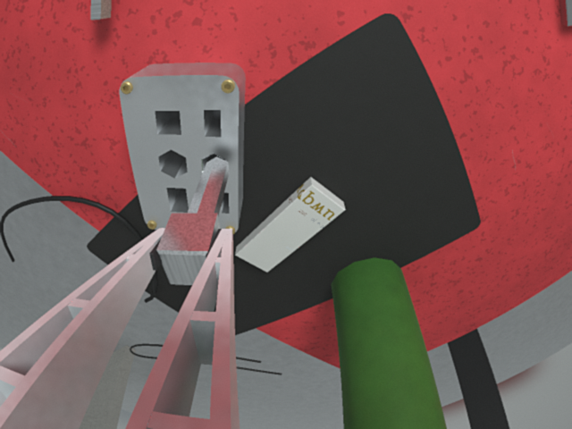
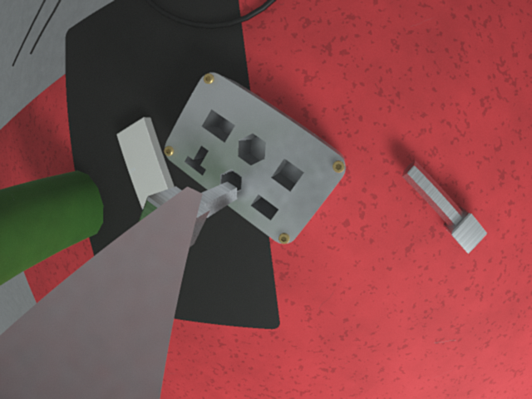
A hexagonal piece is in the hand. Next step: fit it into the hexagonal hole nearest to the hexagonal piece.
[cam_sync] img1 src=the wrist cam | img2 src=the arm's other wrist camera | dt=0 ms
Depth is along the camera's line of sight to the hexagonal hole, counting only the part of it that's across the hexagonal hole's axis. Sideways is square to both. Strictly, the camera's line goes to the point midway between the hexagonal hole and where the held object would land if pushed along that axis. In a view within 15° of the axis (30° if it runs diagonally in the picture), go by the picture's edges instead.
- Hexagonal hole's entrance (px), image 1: (214, 166)
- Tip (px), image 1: (218, 167)
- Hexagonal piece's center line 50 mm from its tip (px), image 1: (198, 229)
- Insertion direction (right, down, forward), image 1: [0.00, -0.64, 0.77]
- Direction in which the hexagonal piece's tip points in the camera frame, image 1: [0.00, -0.64, 0.77]
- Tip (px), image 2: (227, 192)
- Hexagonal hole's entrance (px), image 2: (230, 182)
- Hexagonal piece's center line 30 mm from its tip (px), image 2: (205, 204)
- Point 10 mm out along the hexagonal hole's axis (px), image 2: (224, 185)
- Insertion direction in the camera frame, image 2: [0.27, -0.22, 0.94]
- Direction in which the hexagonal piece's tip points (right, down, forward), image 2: [0.27, -0.22, 0.94]
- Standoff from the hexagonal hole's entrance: 7 mm
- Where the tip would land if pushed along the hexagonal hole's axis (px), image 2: (232, 190)
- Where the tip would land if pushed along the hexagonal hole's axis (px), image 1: (220, 160)
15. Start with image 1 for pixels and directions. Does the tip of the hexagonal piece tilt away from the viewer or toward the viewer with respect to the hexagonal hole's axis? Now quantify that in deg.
0 deg
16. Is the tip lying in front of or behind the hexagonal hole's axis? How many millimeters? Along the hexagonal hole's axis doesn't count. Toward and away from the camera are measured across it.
In front, 5 mm
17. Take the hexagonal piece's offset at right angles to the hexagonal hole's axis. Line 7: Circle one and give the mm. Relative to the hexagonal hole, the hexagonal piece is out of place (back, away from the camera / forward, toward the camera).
Forward, toward the camera, 5 mm
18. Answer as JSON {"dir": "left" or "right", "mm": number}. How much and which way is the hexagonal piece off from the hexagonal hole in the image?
{"dir": "right", "mm": 2}
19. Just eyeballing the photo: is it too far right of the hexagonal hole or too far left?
It's too far right.
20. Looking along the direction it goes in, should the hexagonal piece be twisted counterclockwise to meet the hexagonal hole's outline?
No.
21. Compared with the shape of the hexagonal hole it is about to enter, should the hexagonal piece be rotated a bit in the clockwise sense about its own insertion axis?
Yes
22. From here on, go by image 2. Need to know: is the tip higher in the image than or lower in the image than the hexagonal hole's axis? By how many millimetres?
Lower, 5 mm
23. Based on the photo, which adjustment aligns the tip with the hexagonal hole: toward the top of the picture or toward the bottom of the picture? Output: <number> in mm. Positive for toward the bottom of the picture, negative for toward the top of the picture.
-5
